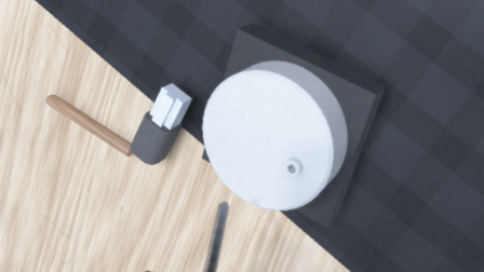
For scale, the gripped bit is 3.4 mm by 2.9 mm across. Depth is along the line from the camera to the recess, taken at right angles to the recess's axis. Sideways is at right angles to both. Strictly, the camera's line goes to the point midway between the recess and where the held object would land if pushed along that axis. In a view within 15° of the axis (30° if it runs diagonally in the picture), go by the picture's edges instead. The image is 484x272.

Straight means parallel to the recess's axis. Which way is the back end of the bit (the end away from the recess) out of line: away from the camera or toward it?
Toward it
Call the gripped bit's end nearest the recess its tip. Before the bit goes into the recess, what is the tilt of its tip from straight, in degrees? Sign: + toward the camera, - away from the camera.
-16°
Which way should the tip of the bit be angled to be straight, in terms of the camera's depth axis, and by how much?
Toward the camera, 16°
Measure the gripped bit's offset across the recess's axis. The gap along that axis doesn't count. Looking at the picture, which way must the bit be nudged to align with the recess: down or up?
Down
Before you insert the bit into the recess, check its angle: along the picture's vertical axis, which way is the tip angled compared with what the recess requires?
Up
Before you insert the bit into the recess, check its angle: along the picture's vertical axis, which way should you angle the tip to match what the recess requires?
Down
